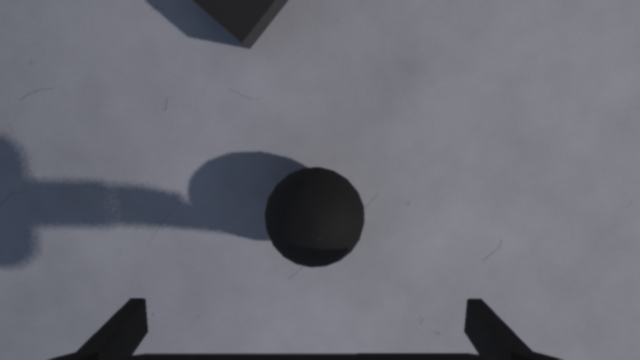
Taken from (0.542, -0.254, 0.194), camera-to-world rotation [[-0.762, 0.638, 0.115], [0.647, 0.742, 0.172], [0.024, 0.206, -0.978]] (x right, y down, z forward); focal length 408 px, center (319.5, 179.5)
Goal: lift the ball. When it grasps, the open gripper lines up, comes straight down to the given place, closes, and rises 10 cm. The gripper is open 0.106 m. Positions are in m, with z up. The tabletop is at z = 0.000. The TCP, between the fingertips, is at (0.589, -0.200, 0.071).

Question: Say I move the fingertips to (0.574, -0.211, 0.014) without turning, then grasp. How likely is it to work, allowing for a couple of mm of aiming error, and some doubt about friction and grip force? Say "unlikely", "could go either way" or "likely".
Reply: likely

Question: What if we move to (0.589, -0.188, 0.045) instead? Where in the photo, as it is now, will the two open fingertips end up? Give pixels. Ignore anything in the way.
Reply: (194, 300) and (458, 300)

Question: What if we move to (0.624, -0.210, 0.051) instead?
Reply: (83, 325) and (358, 325)

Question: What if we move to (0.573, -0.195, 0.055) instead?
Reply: (203, 275) and (491, 275)
